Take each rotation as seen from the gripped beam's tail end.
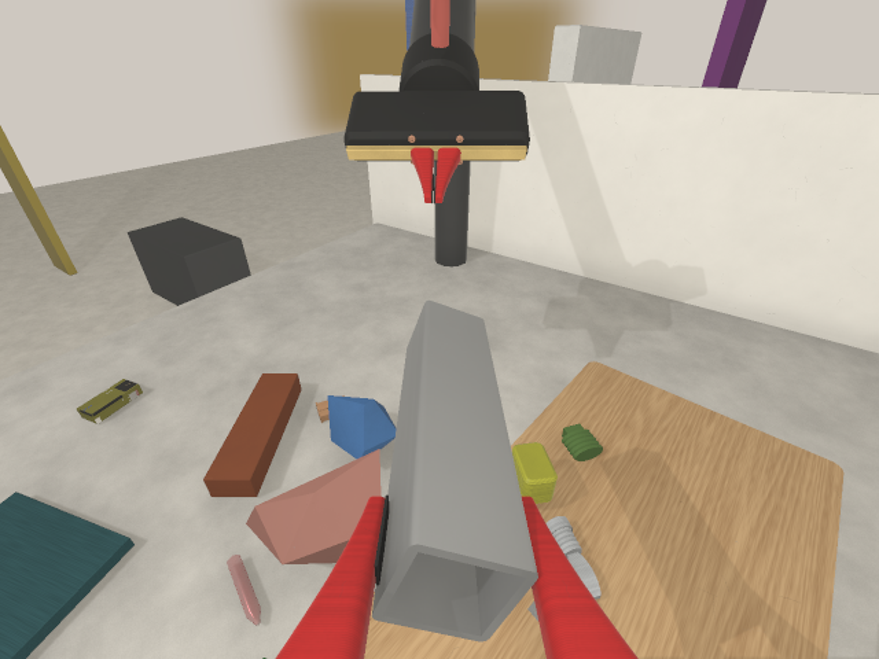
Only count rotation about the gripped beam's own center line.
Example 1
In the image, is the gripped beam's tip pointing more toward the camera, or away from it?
away
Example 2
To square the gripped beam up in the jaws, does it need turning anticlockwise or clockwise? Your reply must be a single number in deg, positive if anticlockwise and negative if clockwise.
21
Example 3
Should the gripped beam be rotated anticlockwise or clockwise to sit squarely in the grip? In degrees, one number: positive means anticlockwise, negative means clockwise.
21
